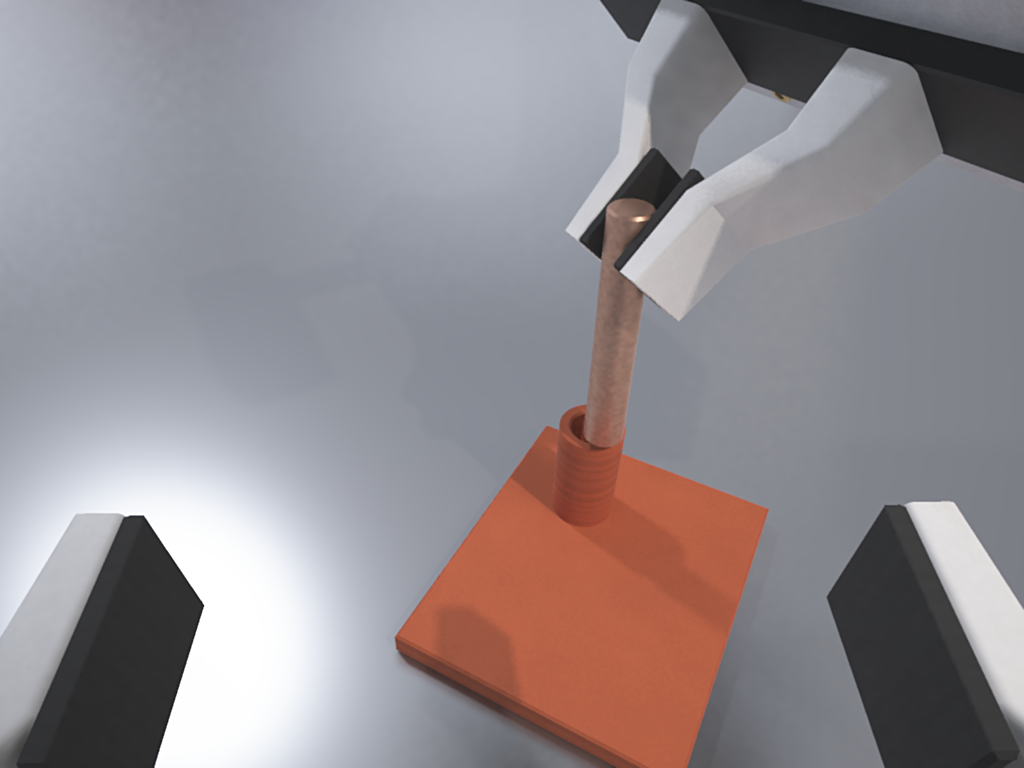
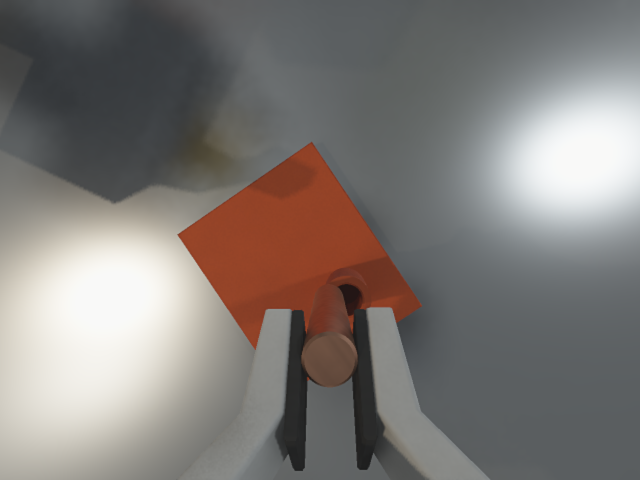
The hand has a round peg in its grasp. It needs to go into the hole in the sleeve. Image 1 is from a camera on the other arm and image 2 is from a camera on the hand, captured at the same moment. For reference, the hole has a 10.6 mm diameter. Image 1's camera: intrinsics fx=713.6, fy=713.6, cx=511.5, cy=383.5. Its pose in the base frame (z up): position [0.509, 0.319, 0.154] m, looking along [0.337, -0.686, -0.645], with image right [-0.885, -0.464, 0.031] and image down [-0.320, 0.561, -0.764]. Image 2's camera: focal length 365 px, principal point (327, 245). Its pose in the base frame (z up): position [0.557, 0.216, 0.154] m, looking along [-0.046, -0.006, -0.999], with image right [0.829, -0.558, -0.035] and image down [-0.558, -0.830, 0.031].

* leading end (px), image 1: (603, 435)
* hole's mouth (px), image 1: (592, 426)
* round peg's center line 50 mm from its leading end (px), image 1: (627, 242)
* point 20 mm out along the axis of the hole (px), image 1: (601, 362)
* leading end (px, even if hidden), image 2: (328, 298)
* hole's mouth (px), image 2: (346, 300)
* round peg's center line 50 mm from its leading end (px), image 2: (329, 346)
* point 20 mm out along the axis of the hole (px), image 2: (347, 313)
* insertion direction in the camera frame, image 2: [0.04, -0.03, 1.00]
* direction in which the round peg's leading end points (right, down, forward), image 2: [0.00, -0.03, 1.00]
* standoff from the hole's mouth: 2.5 mm
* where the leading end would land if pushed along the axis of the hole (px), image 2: (328, 297)
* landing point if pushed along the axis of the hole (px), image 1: (601, 442)
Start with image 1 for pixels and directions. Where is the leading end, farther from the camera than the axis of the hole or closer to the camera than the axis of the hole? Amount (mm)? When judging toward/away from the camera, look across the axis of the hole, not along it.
closer, 5.1 mm
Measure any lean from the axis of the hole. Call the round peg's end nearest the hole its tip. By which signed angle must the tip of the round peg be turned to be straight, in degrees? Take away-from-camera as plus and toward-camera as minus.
+2°
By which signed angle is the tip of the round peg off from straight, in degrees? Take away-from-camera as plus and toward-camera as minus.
-2°
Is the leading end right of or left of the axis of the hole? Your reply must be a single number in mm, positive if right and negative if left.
2.8
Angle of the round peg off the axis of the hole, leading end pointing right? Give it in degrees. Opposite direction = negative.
1
